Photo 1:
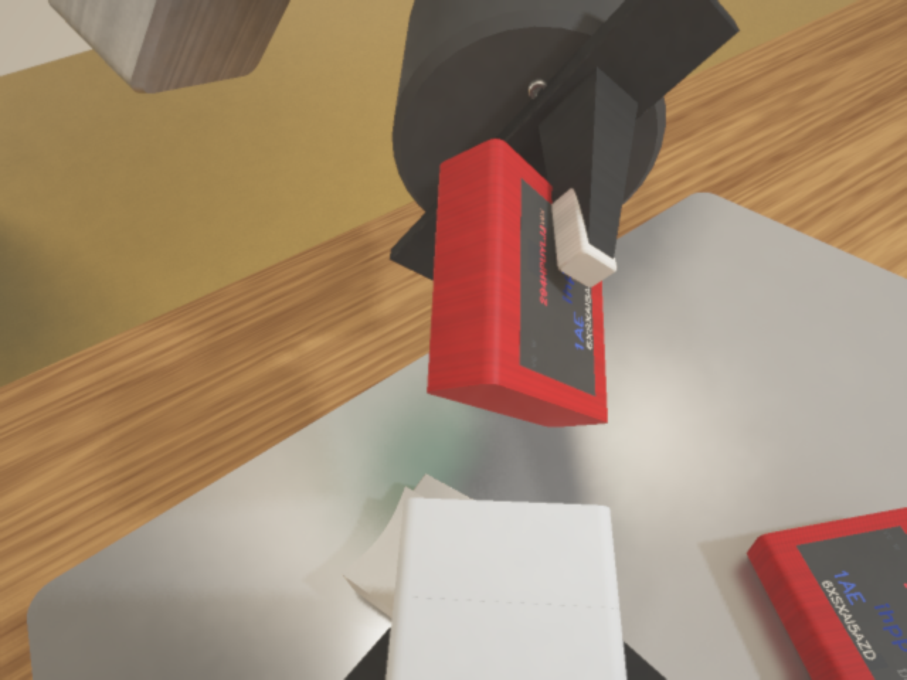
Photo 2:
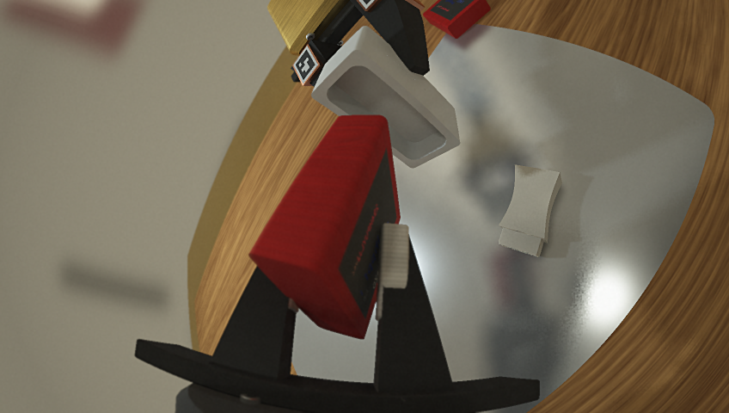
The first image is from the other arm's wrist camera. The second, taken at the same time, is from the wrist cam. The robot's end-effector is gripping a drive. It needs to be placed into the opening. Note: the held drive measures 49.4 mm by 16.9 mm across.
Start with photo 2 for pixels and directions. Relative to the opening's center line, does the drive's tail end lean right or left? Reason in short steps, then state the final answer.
Leading end at [372, 175]
50 mm back along its center line: [319, 305]
If it were straight, that would be at [353, 318]
The difference has a component of 33.3 px left
At about 3.69 px/mm, that's 33.3 / 3.69 = 9.0 mm
Its tail end leans asin(9.0 / 50) = 10° that way, so its leading end points right
Final answer: Left
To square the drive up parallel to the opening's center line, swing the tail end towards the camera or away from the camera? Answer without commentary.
Away
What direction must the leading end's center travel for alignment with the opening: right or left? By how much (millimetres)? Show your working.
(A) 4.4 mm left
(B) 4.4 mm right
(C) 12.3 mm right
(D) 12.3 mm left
Leading end at [372, 175], opening at [390, 118]
Gap along the axis ≈ 27.6 mm
Pushed straight in, it lands at [379, 123]
Its miss has a component of 10.6 px left
Scale that way ≈ 2.39 px/mm
Offset = 10.6 / 2.39 = 4.4 mm
Final answer: B
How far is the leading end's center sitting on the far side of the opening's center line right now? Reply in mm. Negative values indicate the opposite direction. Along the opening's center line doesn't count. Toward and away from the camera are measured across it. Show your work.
Photo 2: leading end at [372, 175], opening at [390, 118]
Photo 1: leading end at [527, 409], opening at [499, 543]
Let g be the gap along the axis, d the offset away from photo 2's camera, and s the offset to the right in photo 2
s ≈ -4.4 mm
In photo 2 it looks 20.7 mm out along the axis: 0.65 g + 0.76 d + 0.02 s = 20.7
In photo 1 it looks 27.3 mm out along the axis: 0.98 g - 0.12 d - 0.13 s = 27.3
Solving: g = 27.7 mm, d = 3.6 mm
Final answer: 3.6
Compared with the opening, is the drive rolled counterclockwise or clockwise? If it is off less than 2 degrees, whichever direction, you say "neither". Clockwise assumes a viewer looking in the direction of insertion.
Clockwise
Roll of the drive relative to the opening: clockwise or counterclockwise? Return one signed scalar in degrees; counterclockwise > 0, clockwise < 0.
-36
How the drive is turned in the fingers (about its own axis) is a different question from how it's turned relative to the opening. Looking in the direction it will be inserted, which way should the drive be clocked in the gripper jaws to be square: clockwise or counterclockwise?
Clockwise
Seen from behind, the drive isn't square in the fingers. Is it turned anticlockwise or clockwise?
anticlockwise
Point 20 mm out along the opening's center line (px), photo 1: [500, 443]
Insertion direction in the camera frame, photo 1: [-0.05, 0.86, -0.51]
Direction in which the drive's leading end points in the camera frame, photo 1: [-0.04, 0.95, -0.30]
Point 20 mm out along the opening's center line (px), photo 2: [387, 154]
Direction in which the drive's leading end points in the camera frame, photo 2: [0.29, -0.74, 0.61]
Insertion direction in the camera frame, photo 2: [0.12, -0.86, 0.50]
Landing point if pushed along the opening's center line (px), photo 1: [529, 543]
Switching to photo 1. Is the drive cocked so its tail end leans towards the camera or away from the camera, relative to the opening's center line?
Towards
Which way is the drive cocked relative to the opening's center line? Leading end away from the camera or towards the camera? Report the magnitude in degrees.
13 degrees away
